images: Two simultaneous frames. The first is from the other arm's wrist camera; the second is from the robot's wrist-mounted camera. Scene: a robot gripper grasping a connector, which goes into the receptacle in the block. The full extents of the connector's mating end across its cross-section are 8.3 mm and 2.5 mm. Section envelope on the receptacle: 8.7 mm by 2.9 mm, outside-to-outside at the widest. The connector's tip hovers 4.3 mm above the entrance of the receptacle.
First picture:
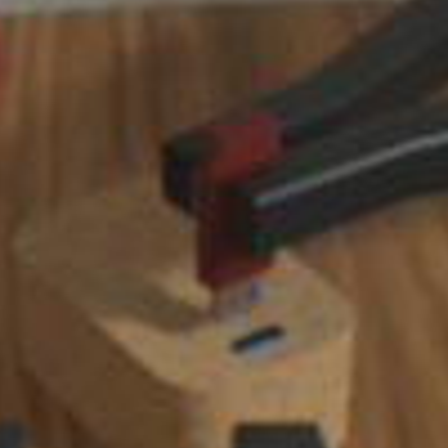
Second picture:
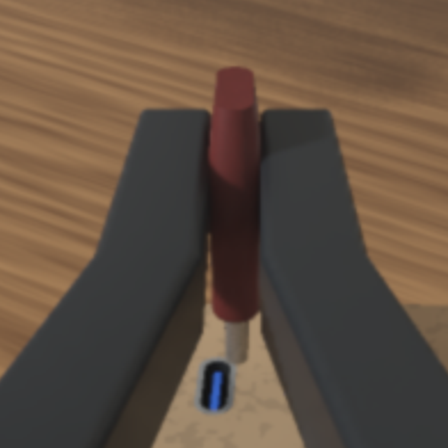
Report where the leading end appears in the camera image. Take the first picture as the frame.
(236, 312)
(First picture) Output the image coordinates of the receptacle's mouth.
(256, 339)
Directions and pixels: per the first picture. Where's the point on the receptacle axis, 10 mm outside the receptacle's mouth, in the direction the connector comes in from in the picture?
(258, 281)
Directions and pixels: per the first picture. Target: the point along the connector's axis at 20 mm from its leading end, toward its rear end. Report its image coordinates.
(238, 192)
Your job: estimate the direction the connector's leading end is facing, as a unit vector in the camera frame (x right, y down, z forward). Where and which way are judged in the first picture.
[0.01, 0.73, 0.68]
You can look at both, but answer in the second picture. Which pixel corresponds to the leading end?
(237, 342)
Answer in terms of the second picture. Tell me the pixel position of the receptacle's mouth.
(215, 385)
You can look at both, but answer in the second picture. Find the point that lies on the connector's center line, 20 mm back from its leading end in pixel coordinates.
(235, 183)
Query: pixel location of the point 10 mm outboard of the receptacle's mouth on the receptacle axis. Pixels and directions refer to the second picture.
(214, 310)
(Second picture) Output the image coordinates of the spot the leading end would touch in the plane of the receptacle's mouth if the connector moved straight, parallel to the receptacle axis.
(237, 374)
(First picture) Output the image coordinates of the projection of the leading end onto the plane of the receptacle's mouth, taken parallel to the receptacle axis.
(235, 336)
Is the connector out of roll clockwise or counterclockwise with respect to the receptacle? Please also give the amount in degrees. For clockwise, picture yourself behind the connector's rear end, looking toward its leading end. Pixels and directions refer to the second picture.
2.3° counterclockwise
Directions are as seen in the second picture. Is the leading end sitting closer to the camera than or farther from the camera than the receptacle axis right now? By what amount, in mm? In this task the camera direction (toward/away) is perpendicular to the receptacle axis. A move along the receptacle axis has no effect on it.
1.9 mm farther
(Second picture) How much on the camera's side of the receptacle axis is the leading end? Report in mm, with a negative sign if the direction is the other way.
-1.9
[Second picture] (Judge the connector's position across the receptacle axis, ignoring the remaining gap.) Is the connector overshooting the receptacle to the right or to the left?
right
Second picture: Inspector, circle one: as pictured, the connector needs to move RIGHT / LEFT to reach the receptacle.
Left
